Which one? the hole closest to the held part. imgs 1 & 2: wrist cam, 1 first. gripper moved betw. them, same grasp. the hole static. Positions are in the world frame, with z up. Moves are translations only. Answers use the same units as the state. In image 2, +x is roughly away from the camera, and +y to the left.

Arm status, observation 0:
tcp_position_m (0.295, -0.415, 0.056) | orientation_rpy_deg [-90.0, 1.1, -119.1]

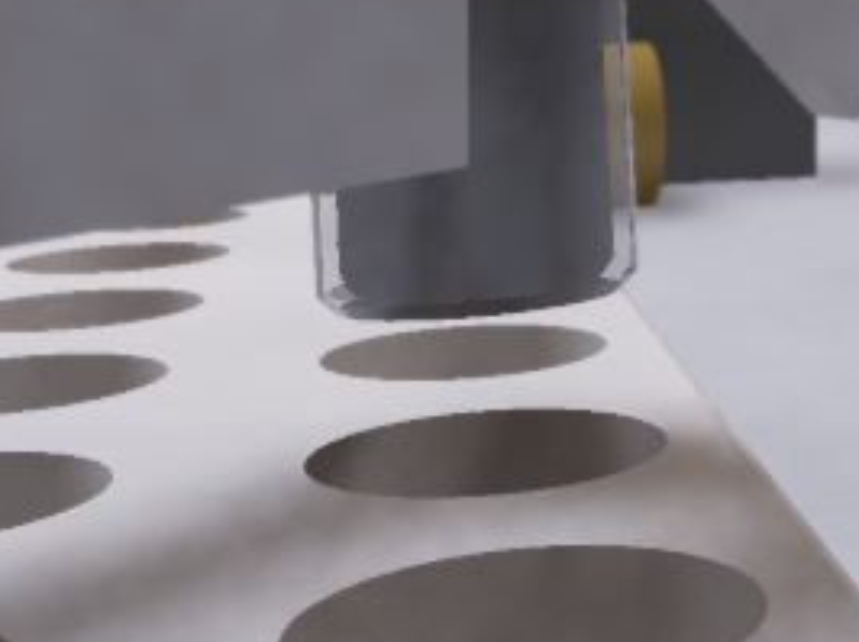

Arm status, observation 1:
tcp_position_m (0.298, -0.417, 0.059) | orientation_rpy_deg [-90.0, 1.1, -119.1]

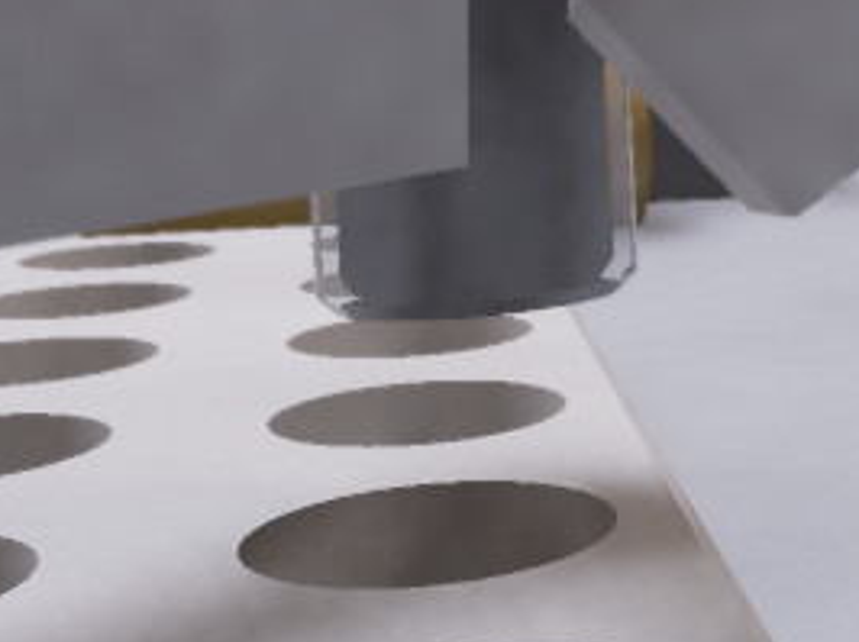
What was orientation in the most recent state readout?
[-90.0, 1.1, -119.1]
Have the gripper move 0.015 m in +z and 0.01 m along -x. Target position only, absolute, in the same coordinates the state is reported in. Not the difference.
(0.288, -0.417, 0.074)
